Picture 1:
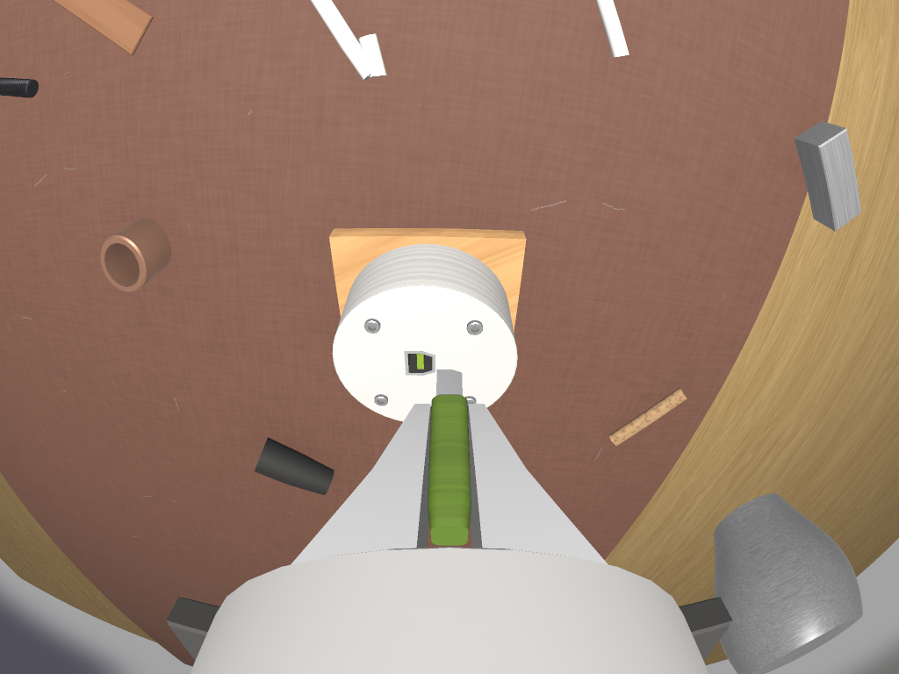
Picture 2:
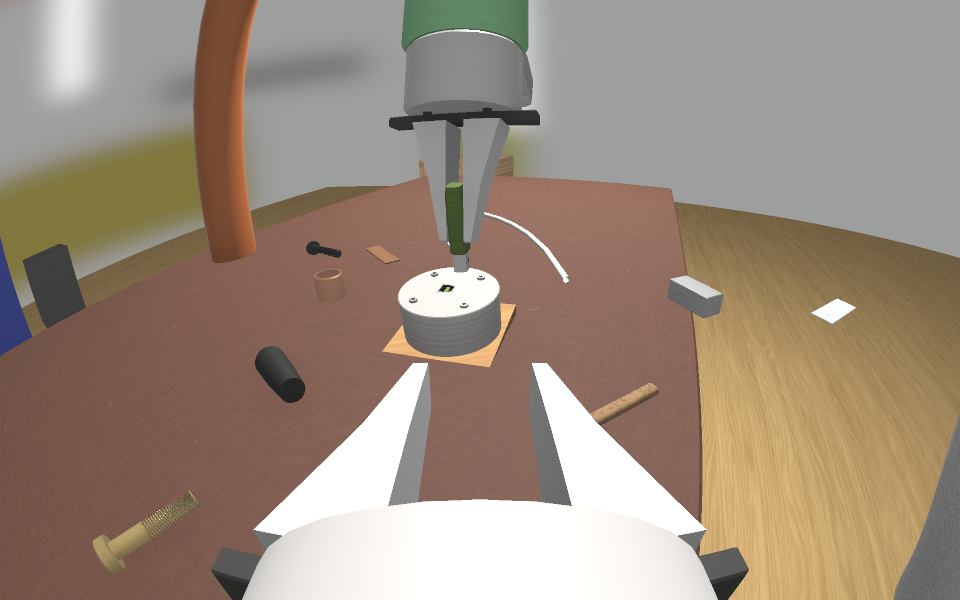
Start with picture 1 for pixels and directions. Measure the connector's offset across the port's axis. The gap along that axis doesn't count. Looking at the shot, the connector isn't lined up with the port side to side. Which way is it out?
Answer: Right

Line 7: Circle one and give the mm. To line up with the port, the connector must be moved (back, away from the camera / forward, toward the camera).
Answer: Back, away from the camera, 4.6 mm

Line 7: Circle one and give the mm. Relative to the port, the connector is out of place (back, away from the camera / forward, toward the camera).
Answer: Forward, toward the camera, 4.6 mm
